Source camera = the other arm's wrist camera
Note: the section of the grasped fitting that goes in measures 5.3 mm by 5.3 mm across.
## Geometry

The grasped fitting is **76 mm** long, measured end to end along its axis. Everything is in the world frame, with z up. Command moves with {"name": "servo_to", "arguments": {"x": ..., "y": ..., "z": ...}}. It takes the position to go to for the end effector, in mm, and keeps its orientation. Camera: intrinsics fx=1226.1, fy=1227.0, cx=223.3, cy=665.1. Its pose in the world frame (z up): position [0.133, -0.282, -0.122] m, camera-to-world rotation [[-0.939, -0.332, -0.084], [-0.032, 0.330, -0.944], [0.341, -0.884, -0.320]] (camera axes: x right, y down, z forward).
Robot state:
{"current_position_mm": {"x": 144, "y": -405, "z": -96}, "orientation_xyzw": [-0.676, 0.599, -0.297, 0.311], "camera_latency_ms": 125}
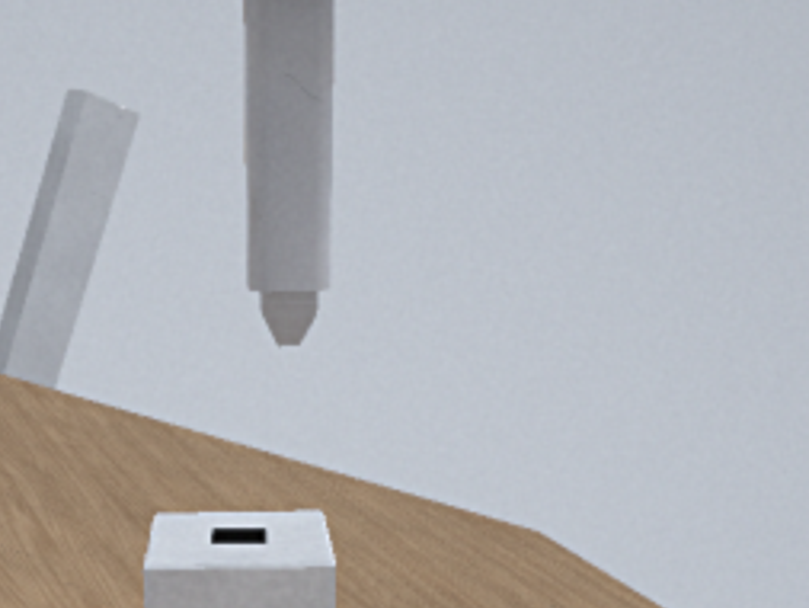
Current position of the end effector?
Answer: {"x": 144, "y": -405, "z": -96}
